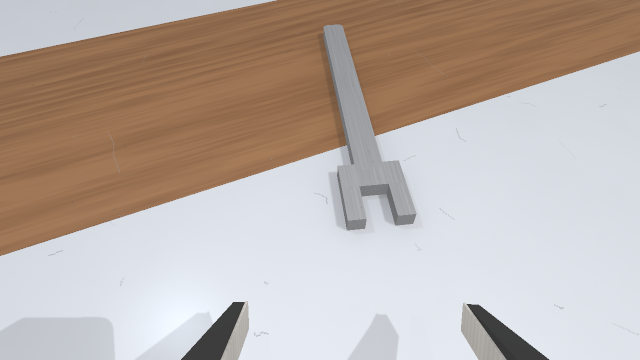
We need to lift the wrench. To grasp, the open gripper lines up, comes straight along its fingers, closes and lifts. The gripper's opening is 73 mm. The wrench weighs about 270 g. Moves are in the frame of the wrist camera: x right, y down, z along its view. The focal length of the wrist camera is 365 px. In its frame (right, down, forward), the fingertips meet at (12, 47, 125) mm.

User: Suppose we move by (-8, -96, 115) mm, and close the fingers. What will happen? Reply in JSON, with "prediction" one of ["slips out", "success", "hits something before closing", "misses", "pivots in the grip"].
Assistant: {"prediction": "success"}

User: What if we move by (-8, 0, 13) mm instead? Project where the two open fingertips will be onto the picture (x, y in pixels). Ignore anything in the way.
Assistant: (233, 302) and (426, 303)
